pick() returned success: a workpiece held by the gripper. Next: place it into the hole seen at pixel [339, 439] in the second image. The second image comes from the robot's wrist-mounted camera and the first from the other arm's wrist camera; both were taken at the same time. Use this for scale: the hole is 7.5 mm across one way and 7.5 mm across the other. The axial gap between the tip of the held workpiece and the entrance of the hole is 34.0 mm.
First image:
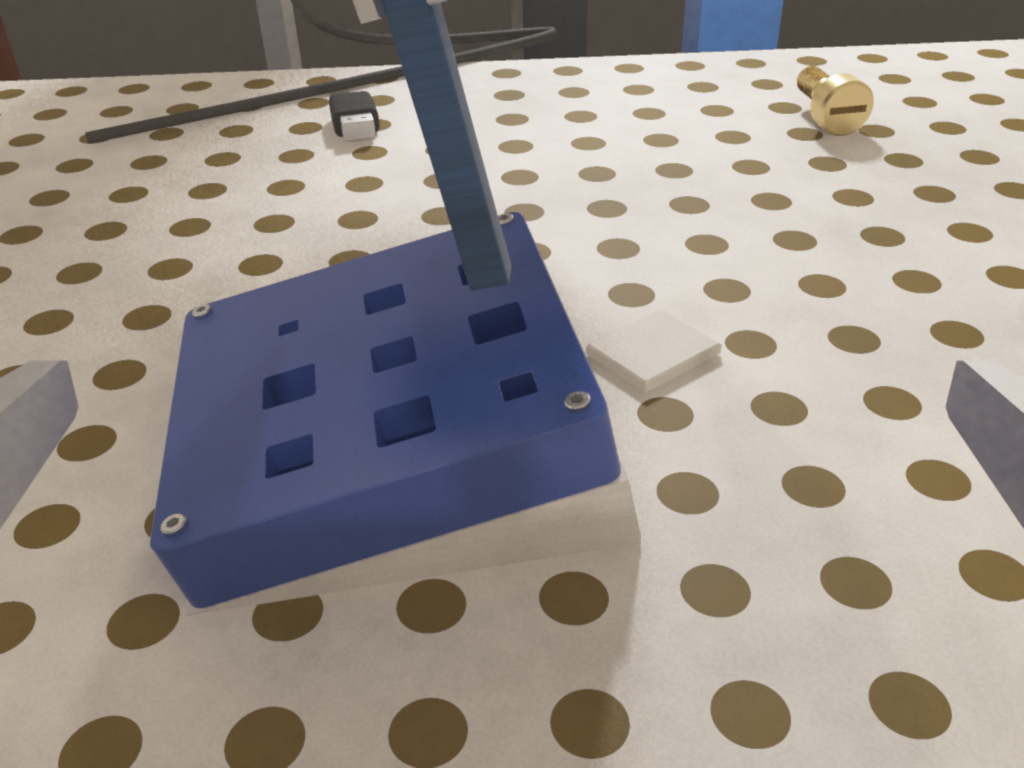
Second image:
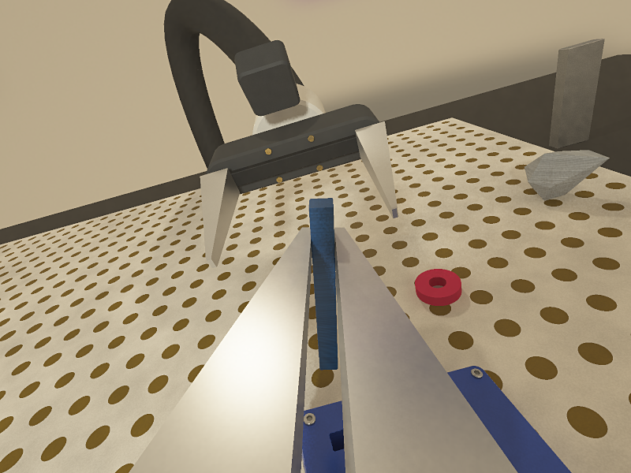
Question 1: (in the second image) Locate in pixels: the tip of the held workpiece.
x=328, y=362
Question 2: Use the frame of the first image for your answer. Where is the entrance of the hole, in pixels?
x=518, y=386
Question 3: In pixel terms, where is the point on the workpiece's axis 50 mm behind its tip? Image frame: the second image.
x=323, y=255
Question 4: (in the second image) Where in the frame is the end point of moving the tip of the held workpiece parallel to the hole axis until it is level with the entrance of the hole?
x=331, y=416
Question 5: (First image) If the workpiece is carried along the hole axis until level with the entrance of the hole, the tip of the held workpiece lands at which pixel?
x=530, y=416
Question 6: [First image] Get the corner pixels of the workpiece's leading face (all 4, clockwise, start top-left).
x=473, y=270, x=511, y=263, x=509, y=284, x=469, y=291
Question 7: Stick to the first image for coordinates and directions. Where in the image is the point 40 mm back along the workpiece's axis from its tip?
x=428, y=61
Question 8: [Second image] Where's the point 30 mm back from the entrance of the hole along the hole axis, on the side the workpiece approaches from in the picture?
x=338, y=391
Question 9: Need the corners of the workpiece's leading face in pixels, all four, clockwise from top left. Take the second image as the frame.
x=319, y=355, x=337, y=354, x=338, y=369, x=319, y=370
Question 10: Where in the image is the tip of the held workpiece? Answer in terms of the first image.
x=490, y=277
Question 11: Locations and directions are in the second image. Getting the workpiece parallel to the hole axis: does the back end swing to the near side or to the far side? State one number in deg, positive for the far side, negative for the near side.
1
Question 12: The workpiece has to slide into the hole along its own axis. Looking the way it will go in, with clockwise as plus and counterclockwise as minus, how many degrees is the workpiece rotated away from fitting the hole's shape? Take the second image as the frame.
+14°
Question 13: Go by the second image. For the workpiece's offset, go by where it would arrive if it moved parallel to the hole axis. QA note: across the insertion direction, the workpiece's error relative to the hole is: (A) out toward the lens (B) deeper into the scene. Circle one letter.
B
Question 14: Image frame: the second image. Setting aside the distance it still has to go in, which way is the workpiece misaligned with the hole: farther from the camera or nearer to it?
Farther
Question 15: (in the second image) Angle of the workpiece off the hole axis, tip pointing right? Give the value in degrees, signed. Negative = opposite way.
0
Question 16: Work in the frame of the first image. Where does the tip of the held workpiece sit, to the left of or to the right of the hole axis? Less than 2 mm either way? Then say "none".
none
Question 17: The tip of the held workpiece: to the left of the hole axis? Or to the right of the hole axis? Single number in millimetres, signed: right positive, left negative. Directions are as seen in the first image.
1
